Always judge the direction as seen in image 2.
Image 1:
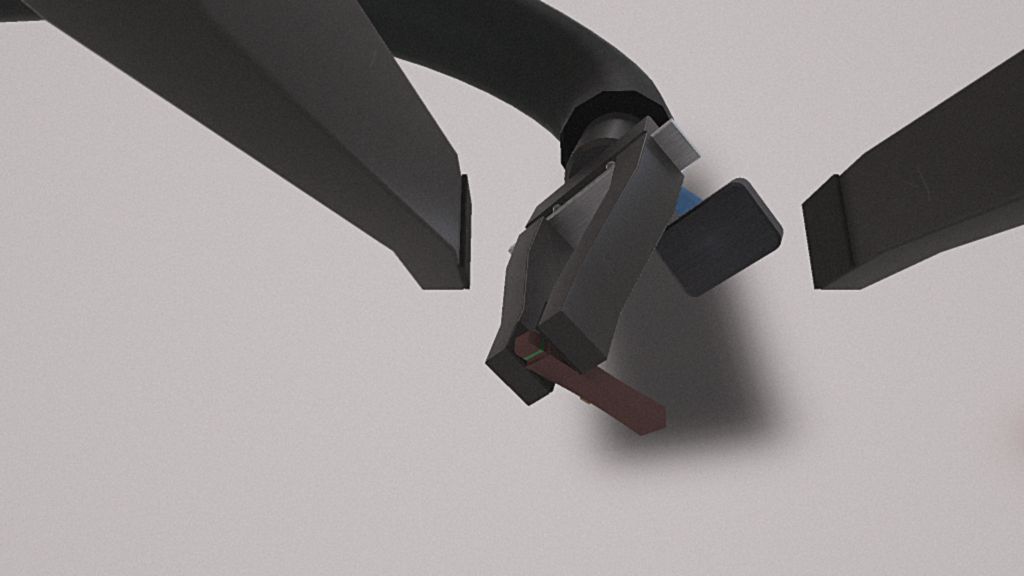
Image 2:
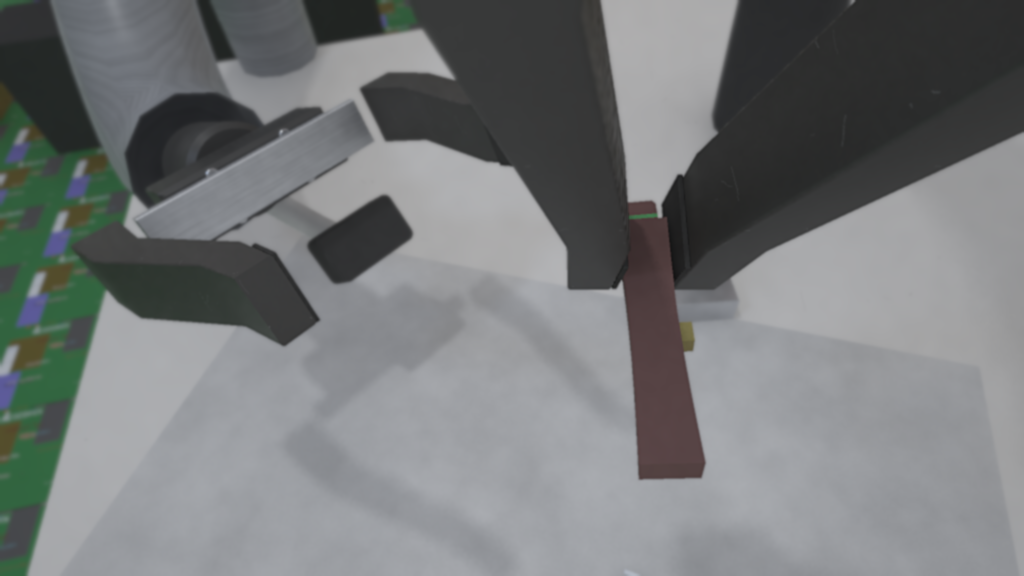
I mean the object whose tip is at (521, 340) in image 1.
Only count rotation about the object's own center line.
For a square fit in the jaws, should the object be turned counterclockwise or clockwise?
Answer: Clockwise
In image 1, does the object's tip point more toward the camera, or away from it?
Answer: Toward
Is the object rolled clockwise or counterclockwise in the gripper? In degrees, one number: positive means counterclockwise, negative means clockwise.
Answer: 9
